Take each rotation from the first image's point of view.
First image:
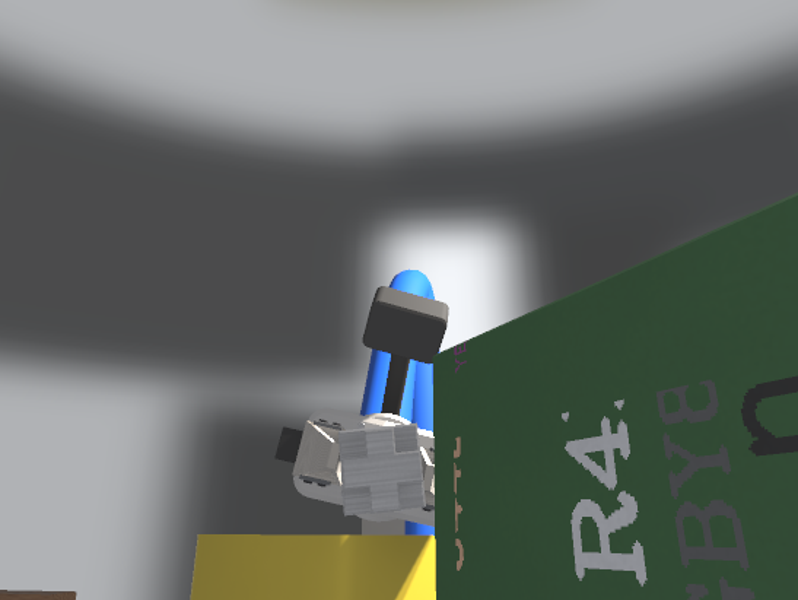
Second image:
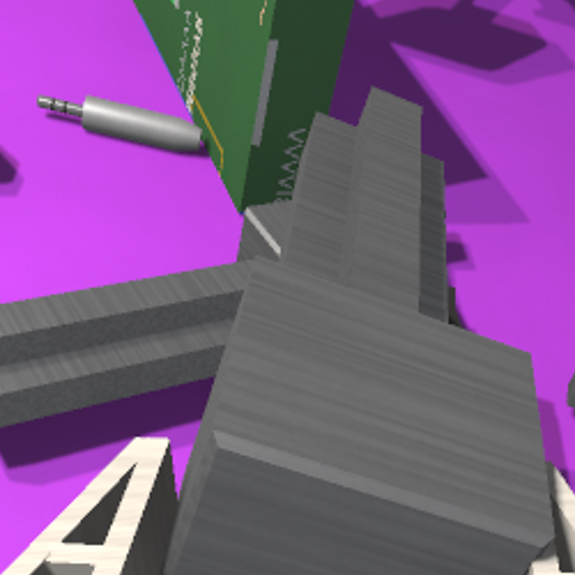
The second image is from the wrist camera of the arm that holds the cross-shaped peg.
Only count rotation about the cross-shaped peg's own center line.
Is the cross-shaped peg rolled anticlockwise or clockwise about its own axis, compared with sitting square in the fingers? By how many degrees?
anticlockwise, 18 deg
